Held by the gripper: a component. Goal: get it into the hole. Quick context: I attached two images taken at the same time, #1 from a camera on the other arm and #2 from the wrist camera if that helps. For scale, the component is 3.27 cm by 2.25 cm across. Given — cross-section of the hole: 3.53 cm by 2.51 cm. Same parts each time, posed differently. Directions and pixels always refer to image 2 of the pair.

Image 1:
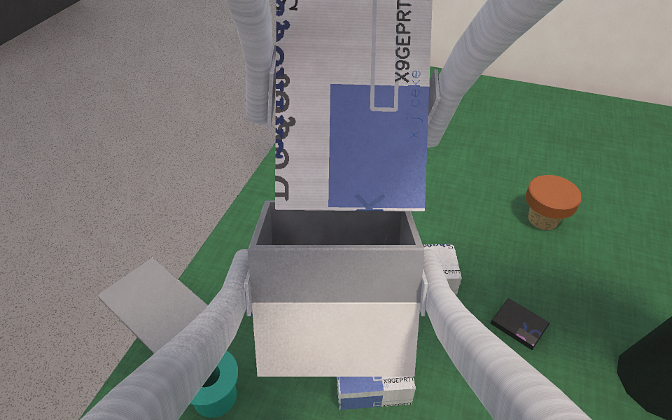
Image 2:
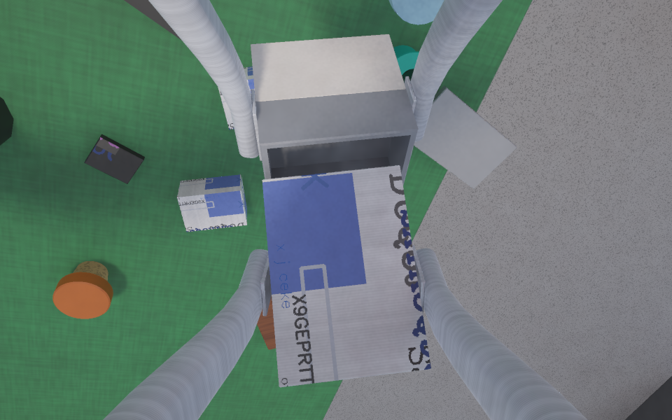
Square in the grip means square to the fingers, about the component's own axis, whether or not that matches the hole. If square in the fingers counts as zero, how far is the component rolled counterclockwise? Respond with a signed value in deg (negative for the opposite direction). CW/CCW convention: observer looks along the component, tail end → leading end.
-1
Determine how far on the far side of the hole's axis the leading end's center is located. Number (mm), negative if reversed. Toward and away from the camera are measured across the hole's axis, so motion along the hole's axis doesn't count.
-0.5
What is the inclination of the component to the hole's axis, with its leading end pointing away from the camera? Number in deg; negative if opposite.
-17
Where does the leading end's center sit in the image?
[331, 186]
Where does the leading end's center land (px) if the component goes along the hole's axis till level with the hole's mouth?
[328, 172]
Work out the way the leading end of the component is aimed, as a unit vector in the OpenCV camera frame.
[-0.11, -0.96, 0.24]

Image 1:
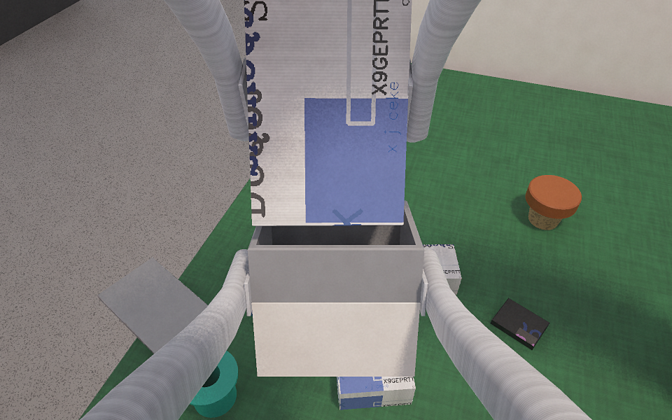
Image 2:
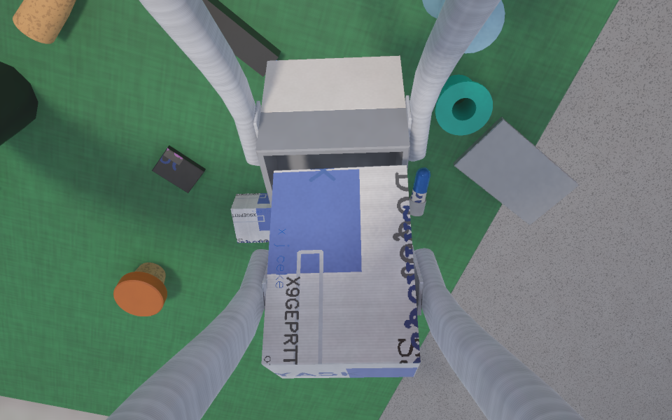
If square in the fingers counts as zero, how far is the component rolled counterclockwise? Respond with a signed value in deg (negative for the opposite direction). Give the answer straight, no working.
4
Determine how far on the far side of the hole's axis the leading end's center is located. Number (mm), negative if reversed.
-1.8
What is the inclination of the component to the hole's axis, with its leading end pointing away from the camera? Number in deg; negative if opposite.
-9
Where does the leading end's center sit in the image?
[342, 188]
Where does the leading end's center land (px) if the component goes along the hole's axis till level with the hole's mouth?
[342, 180]
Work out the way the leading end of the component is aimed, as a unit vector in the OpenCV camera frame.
[0.00, -0.90, 0.43]

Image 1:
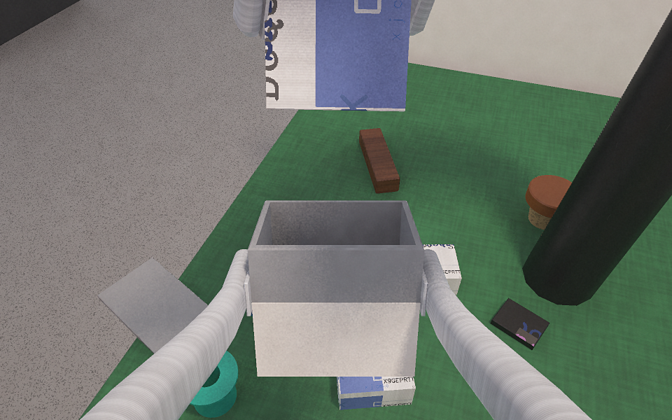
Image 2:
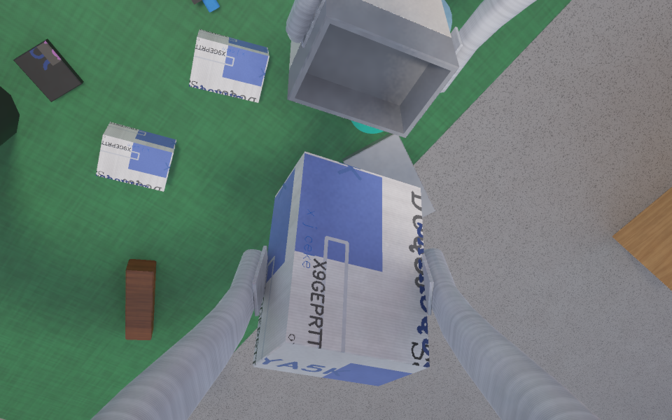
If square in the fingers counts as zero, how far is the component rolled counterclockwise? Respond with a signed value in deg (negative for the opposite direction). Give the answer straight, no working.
-25
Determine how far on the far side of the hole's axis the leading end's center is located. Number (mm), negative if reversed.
15.5
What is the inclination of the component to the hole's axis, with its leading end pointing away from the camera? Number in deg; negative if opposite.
-5
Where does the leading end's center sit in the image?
[346, 191]
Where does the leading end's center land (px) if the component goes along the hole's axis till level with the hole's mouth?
[343, 128]
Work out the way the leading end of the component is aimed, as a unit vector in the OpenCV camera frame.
[0.05, -0.85, 0.52]

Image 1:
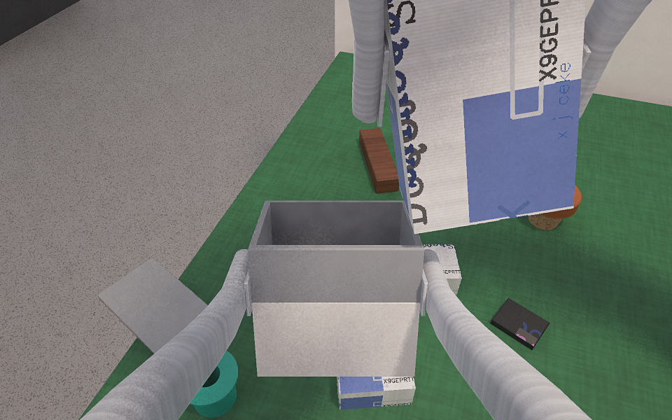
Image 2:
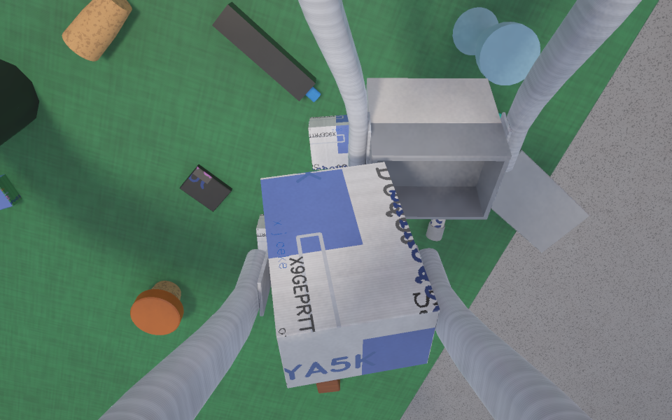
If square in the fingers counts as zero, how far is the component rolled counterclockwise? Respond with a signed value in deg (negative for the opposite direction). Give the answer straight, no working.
0
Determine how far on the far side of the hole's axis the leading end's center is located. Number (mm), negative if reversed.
-9.5
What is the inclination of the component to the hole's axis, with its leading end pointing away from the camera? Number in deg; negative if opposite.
4
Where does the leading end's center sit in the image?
[324, 200]
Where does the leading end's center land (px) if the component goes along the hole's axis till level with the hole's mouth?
[325, 177]
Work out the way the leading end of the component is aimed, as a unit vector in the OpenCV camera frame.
[-0.17, -0.70, 0.69]
